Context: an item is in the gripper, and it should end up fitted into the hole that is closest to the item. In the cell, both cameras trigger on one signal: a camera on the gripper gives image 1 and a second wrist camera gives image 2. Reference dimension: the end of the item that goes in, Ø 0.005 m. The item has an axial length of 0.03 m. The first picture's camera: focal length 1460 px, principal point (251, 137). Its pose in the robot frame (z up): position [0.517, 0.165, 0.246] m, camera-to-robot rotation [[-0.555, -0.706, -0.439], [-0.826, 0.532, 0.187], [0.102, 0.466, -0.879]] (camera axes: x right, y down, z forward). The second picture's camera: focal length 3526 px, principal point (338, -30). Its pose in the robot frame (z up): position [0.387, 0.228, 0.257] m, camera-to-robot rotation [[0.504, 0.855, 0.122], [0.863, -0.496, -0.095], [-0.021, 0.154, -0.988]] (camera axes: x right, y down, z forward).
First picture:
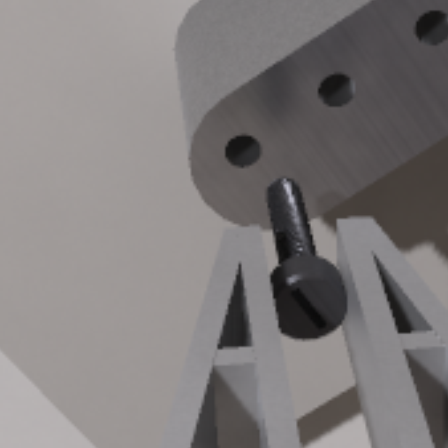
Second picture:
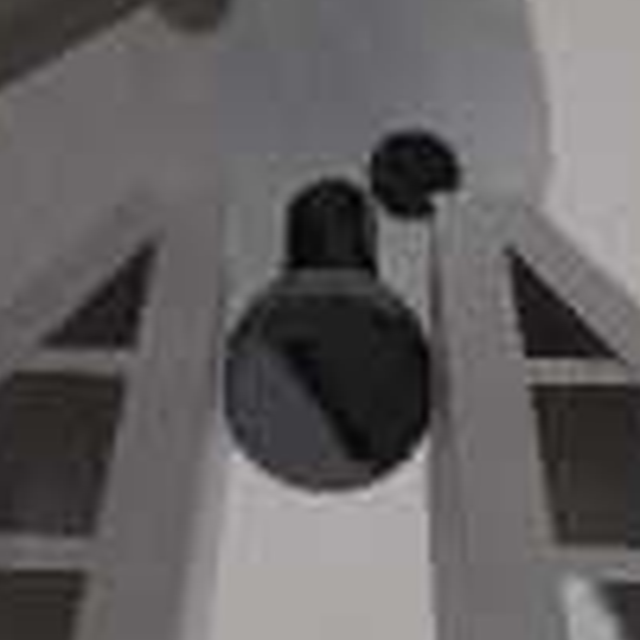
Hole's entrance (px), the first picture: (243, 151)
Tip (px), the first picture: (283, 192)
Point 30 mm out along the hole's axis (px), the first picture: (266, 264)
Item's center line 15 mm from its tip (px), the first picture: (295, 247)
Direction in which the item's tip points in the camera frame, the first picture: [-0.08, -0.43, 0.90]
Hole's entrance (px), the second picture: (413, 175)
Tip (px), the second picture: (331, 222)
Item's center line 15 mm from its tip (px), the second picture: (330, 303)
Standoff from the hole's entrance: 12.5 mm
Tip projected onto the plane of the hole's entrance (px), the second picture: (336, 172)
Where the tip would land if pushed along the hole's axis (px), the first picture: (272, 149)
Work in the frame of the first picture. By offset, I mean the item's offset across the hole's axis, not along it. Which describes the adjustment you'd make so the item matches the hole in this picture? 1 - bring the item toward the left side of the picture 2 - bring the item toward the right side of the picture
1
